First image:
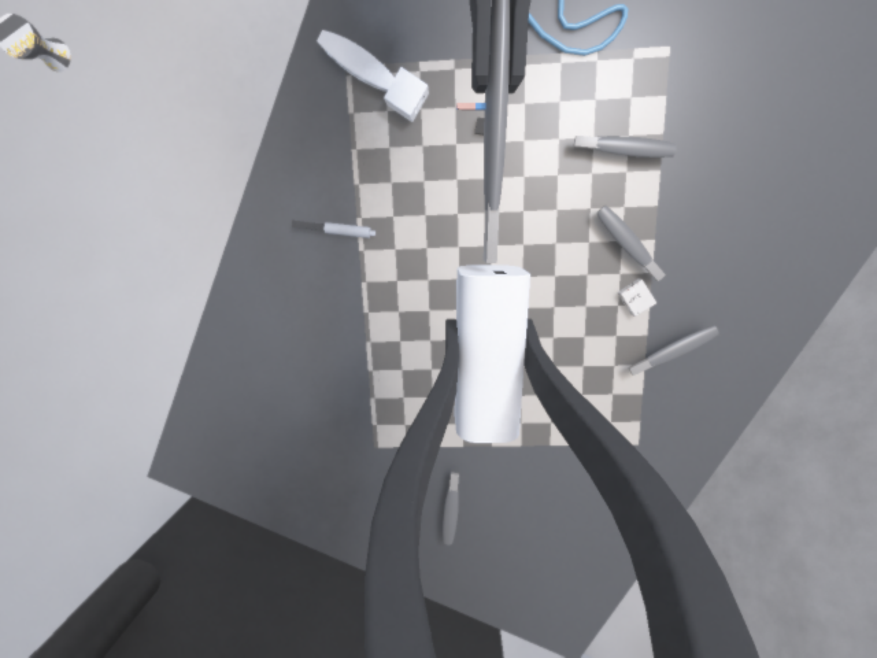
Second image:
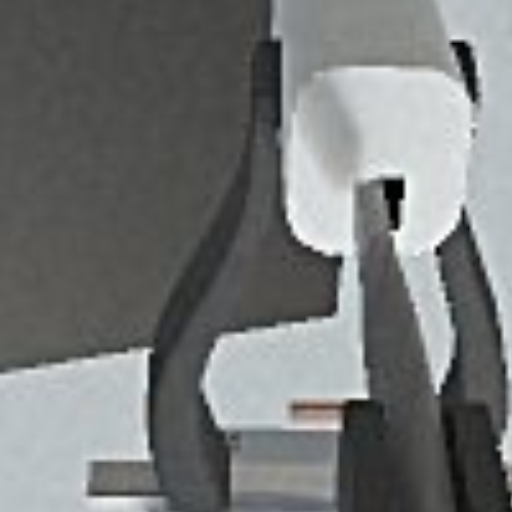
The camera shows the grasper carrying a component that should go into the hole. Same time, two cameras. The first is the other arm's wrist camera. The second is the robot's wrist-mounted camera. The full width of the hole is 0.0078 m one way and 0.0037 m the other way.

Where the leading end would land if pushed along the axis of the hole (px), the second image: [364, 193]
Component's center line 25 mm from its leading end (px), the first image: [492, 184]
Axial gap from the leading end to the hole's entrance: 3 mm
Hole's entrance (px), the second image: [388, 203]
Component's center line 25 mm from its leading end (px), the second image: [384, 301]
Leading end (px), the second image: [366, 205]
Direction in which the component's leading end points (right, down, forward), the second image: [0.00, -0.59, 0.80]
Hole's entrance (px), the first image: [499, 272]
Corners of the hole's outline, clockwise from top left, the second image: [377, 176], [405, 177], [400, 229], [372, 229]
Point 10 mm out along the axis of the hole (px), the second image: [396, 238]
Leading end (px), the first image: [489, 261]

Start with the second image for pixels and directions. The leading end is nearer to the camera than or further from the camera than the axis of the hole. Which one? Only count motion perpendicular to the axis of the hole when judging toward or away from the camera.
Nearer

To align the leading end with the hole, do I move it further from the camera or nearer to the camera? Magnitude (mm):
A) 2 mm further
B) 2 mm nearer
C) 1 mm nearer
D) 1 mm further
A
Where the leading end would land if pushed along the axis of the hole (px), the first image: [489, 271]
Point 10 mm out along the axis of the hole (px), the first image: [501, 242]

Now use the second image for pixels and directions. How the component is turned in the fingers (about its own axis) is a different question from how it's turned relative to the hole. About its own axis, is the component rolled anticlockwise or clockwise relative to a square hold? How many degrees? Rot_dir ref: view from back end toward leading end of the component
2 degrees anticlockwise

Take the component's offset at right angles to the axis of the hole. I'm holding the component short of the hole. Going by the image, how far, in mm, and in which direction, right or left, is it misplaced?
3 mm, left

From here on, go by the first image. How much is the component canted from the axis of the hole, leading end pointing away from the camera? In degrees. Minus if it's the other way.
0
